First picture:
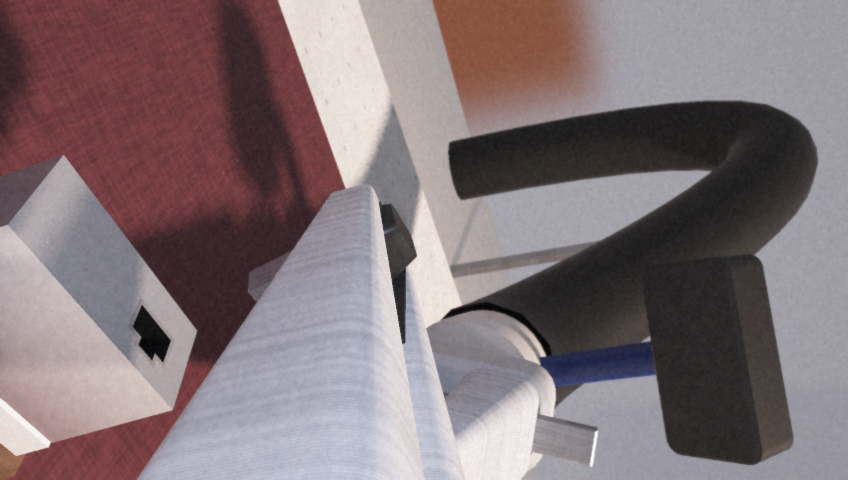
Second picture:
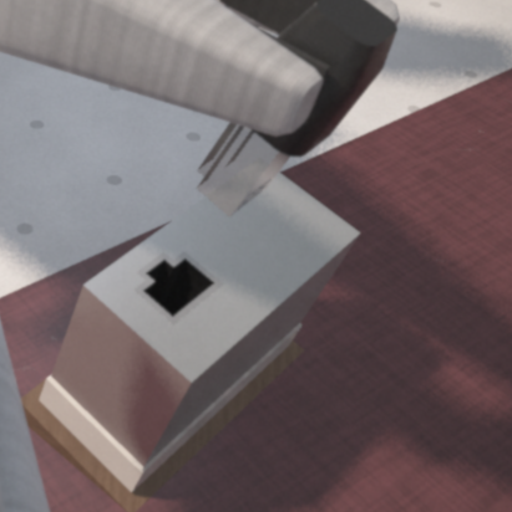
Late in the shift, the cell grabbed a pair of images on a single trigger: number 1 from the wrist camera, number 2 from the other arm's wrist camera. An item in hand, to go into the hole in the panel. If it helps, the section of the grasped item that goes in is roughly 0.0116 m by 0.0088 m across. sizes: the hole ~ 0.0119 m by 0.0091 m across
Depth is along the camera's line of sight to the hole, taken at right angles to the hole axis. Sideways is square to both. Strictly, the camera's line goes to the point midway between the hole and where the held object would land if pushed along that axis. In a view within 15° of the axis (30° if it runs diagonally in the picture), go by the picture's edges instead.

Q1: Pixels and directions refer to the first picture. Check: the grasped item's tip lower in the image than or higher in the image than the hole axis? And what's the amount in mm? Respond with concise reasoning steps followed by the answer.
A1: Tip at x=263, y=299, hole at x=152, y=333
Gap along the axis ≈ 26.3 mm
Pushed straight in, it lands at x=153, y=331
Its miss has a component of 2.2 px toward the top of the picture
Scale that way ≈ 4.55 px/mm
Offset = 2.2 / 4.55 = 0.5 mm
So: 0.5 mm higher

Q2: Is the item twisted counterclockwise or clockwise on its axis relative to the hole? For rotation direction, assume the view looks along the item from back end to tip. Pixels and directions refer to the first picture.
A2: counterclockwise

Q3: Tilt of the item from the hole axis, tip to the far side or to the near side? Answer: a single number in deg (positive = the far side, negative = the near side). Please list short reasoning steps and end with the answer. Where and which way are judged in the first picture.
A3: If it were straight, the item would be seen about 68° from end-on
It's seen about 68° from end-on
Its back end leans 68 - 68 = 0°
So: 0

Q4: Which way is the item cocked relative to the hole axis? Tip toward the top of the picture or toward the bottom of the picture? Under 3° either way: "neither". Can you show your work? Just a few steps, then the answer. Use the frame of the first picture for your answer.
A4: Tip at x=263, y=299
30 mm back along its center line: x=386, y=238
If it were straight, that would be at x=395, y=261
The difference has a component of 24.2 px toward the top of the picture
At about 4.77 px/mm, that's 24.2 / 4.77 = 5.1 mm
Its back end leans asin(5.1 / 30) = 10° that way, so its tip points toward the bottom of the picture
So: down

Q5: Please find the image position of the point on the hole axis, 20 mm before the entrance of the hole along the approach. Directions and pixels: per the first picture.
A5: x=236, y=309

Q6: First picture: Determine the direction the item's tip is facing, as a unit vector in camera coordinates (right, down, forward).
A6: [-0.89, 0.44, 0.12]

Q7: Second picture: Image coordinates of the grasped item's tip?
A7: x=231, y=189

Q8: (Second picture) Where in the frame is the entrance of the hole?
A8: x=179, y=286

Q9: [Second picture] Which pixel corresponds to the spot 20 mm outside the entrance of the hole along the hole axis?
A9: x=214, y=212

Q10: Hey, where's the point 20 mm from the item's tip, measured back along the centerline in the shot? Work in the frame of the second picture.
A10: x=300, y=95

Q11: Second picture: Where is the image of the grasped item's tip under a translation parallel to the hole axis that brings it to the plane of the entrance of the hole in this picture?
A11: x=182, y=289
